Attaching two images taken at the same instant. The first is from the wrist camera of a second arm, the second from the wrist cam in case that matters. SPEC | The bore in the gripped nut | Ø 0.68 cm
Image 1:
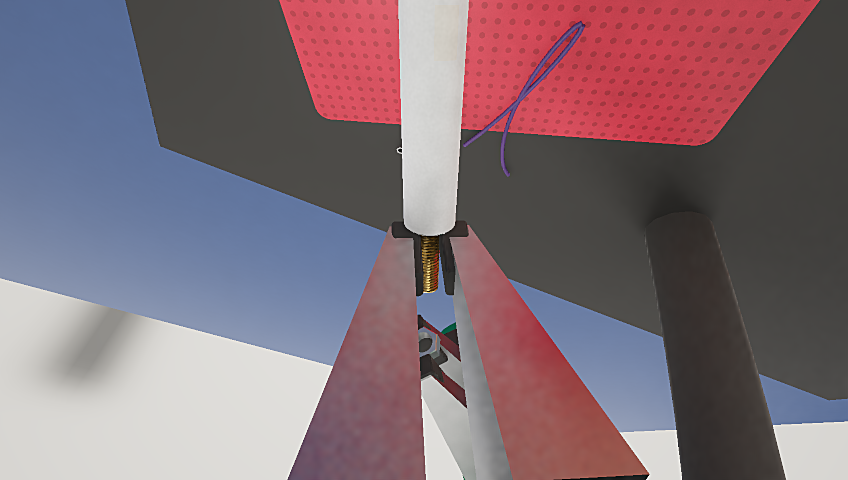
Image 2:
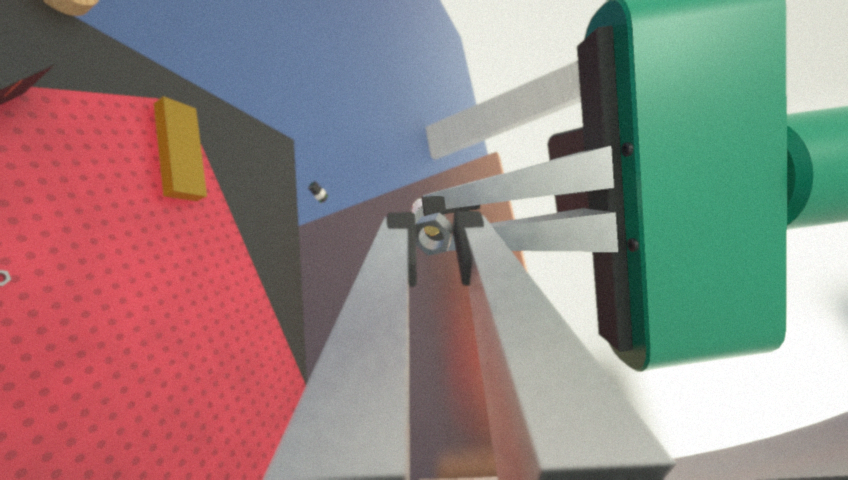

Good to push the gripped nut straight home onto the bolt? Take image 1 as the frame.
Not yet. Tilt the gripped nut's rear end 14° to the left and 21° nearer to the camera, pivoting on its leading end. Shift the gripped nut 1.6 mm to the right. Then slide it straight on.
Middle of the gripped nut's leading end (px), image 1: [422, 342]
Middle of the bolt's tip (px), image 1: [428, 286]
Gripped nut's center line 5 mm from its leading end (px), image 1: [425, 347]
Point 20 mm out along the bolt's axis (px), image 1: [427, 334]
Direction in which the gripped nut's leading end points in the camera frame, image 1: [-0.24, -0.58, -0.78]
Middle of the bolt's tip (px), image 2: [431, 227]
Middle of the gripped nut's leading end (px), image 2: [435, 230]
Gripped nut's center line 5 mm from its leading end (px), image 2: [431, 237]
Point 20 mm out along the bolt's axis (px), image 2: [435, 234]
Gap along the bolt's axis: 23.5 mm
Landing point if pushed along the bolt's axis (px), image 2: [431, 222]
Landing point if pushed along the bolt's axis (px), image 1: [422, 287]
